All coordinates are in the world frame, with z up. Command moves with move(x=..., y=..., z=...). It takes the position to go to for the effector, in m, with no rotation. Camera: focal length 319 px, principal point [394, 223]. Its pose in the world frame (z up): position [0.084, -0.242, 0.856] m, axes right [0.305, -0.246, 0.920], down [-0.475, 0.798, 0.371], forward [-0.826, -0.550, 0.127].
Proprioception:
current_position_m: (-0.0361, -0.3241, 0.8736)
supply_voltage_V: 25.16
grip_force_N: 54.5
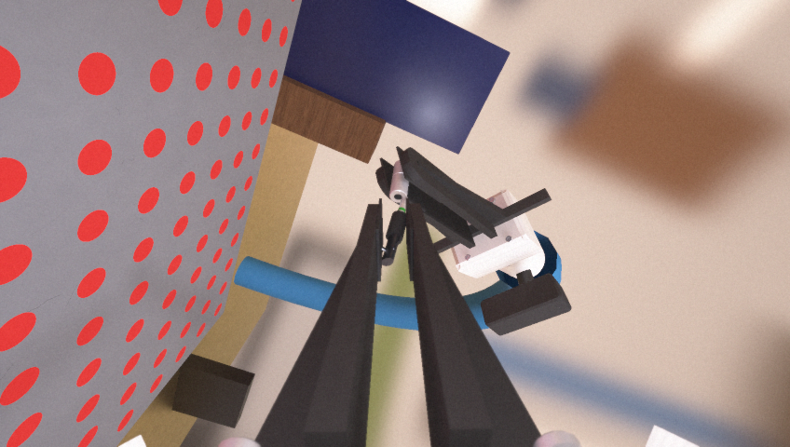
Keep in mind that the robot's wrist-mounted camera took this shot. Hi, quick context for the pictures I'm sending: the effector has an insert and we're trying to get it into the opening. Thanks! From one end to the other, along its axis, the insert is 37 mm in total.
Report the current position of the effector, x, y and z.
(-0.0361, -0.3241, 0.8736)
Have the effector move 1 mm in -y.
move(x=-0.0361, y=-0.3251, z=0.8736)
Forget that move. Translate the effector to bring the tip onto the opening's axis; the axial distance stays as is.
move(x=-0.0382, y=-0.3235, z=0.8707)
